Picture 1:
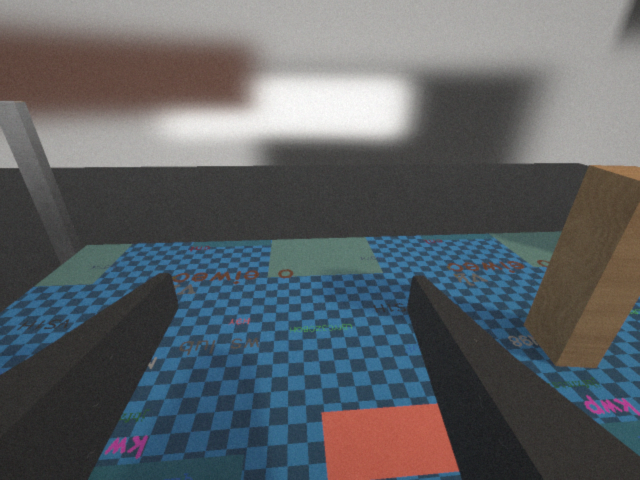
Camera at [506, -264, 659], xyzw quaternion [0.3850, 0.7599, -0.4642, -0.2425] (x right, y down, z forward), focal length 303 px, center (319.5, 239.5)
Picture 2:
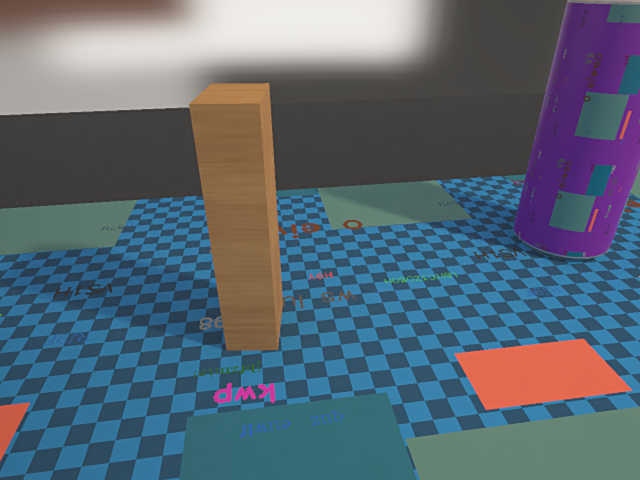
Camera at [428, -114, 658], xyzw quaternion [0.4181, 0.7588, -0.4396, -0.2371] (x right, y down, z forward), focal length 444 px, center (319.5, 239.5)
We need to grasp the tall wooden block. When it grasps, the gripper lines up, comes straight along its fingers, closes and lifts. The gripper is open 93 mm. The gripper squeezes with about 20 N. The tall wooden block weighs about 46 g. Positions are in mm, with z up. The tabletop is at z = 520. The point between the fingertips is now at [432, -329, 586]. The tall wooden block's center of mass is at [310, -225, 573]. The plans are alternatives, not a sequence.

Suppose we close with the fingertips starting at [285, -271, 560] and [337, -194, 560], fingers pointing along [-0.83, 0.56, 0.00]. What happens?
It slips out as the fingers close.

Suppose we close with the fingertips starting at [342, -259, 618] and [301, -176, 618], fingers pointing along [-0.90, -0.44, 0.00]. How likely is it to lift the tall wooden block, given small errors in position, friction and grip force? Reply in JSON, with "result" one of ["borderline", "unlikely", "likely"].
{"result": "borderline"}

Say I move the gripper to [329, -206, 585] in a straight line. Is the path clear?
Yes

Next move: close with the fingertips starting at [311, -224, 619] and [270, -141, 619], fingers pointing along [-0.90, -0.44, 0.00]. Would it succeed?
No.

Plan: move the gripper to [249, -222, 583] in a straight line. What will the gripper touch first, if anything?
The tall wooden block

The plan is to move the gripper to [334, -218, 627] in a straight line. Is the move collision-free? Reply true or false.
true

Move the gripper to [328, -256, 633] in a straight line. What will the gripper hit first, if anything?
The tall wooden block
